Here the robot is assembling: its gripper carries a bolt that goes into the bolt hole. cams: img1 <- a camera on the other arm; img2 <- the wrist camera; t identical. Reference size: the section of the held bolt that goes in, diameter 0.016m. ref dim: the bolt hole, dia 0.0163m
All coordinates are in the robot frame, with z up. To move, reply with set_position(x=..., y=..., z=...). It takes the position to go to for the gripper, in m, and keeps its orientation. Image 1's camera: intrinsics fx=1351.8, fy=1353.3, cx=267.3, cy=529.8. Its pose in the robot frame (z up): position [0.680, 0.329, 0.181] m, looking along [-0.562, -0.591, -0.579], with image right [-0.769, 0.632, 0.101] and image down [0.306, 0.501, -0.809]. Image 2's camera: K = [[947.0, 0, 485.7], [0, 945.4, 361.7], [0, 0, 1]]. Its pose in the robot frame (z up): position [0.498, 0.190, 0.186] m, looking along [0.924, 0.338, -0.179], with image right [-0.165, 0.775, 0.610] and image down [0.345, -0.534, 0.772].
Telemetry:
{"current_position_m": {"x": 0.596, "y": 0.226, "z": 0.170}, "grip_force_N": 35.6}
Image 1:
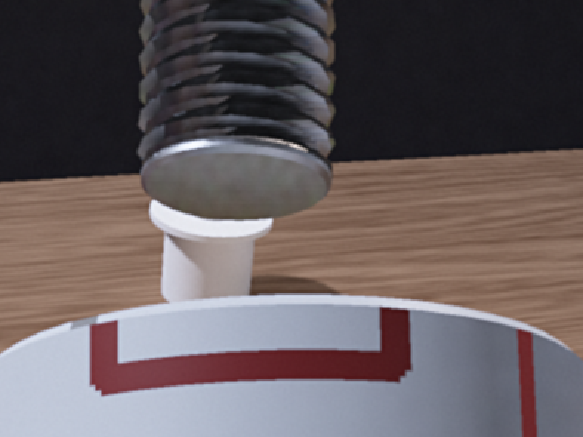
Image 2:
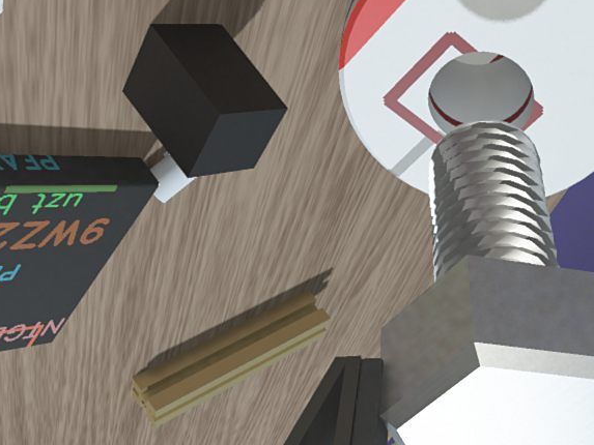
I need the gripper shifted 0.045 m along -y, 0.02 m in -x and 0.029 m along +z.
set_position(x=0.576, y=0.181, z=0.199)
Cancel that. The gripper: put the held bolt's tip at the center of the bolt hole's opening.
set_position(x=0.602, y=0.236, z=0.158)
